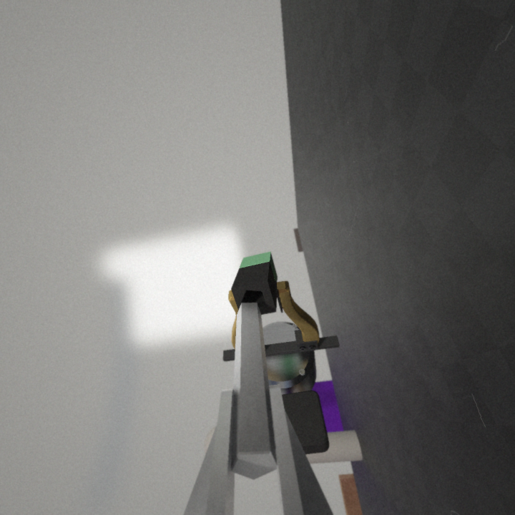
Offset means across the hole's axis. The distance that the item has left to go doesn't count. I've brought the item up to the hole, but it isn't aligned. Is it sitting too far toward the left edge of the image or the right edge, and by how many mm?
The left edge, 1.4 mm
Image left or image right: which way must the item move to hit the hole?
Image right
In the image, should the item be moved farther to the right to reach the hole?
Yes
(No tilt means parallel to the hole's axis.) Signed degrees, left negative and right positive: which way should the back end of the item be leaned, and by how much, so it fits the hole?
-8.1°
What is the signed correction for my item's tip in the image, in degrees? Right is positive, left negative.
8.1°
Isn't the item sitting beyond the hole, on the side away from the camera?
Yes
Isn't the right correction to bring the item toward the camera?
Yes
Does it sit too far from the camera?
Yes.
